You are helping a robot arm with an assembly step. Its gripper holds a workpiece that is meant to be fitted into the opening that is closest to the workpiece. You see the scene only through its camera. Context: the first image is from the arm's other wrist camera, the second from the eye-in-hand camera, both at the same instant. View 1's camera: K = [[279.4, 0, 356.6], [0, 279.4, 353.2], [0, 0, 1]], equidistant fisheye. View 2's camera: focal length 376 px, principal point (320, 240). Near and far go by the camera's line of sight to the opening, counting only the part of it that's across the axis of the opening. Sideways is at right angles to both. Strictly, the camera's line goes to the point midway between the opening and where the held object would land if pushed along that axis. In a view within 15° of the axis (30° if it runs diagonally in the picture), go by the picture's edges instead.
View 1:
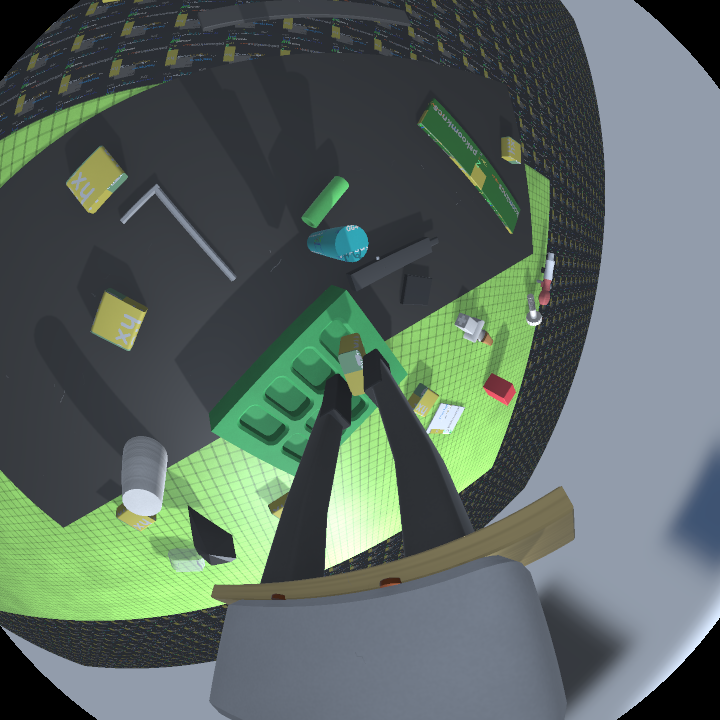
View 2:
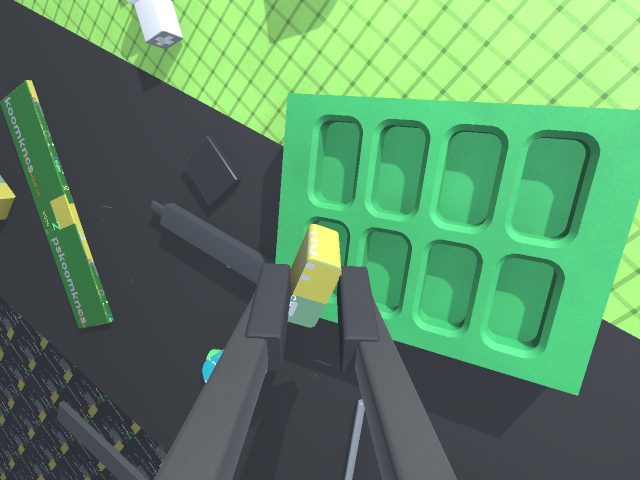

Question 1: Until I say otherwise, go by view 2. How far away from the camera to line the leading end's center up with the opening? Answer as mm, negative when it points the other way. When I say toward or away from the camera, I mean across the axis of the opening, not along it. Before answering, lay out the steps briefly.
View 2: leading end at (312, 256), opening at (323, 260)
View 1: leading end at (355, 354), opening at (343, 343)
Let g be the gap along the axis, d the offset away from view 2's camera, and s the offset downward in view 2
s ≈ -3.7 mm
In view 2 it looks 2.8 mm out along the axis: 0.48 g + 0.88 d + 0.02 s = 2.8
In view 1 it looks 10.2 mm out along the axis: 0.57 g - 0.37 d - 0.73 s = 10.2
Solving: g = 11.3 mm, d = -2.9 mm
So: 2.9
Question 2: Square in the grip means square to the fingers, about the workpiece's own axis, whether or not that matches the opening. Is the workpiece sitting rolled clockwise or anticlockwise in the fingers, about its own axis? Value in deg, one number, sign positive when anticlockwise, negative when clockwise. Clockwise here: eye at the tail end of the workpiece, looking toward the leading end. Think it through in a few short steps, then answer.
Across its leading end, its midline runs from (298, 251) to (327, 260)
Square in the fingers, that would run from (297, 255) to (328, 256)
So it's rolled about 19° clockwise
So: -19
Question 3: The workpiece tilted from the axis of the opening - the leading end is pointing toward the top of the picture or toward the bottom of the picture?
Up
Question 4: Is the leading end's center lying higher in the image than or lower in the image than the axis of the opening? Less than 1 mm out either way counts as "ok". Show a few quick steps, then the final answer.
Leading end at (312, 256), opening at (323, 260)
Gap along the axis ≈ 11.2 mm
Pushed straight in, it lands at (324, 250)
Its miss has a component of 8.8 px toward the top of the picture
Scale that way ≈ 2.37 px/mm
Offset = 8.8 / 2.37 = 3.7 mm
So: Higher
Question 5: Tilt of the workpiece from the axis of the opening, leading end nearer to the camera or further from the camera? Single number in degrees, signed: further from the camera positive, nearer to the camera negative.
11
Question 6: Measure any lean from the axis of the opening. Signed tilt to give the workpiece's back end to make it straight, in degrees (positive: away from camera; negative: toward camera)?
+11°
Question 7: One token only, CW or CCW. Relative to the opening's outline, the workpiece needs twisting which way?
CCW
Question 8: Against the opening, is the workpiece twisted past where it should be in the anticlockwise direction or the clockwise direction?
clockwise
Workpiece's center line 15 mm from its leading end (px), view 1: (355, 365)
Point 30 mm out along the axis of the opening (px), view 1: (368, 361)
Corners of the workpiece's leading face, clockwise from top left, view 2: (310, 222), (340, 232), (314, 286), (286, 277)
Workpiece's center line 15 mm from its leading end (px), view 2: (311, 279)
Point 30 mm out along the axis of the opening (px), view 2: (288, 280)
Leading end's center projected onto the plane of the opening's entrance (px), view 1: (347, 348)
